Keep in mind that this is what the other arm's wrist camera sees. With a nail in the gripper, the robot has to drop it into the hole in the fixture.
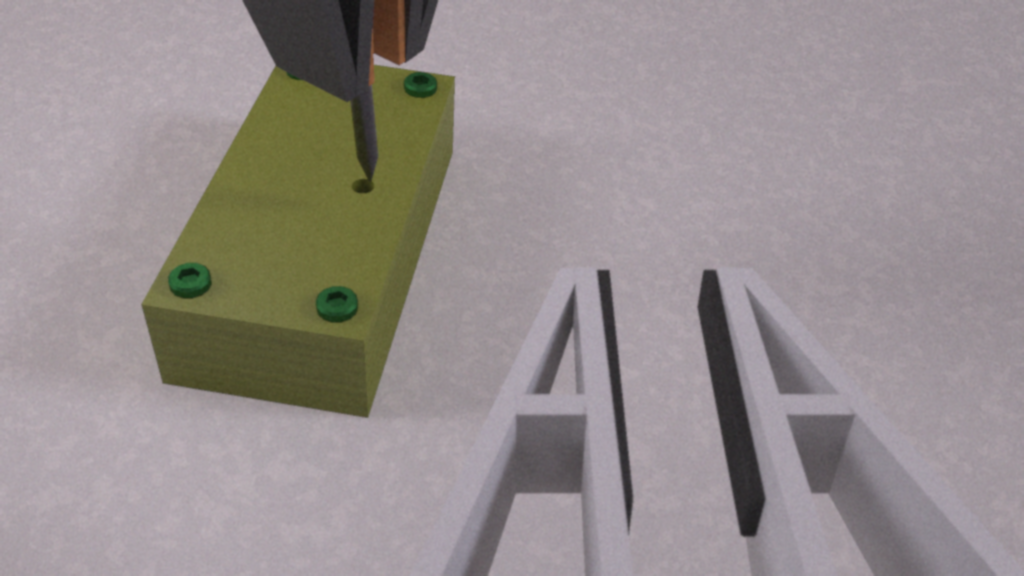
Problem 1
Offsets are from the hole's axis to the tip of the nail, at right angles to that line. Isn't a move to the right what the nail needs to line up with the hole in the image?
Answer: No
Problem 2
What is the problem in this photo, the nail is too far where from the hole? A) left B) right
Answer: B
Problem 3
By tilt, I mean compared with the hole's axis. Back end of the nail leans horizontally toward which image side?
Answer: Left
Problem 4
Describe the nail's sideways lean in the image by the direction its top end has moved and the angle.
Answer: Left, 3°
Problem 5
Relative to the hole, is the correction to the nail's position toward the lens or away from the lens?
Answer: Away from the lens
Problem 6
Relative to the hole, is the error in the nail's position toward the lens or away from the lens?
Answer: Toward the lens
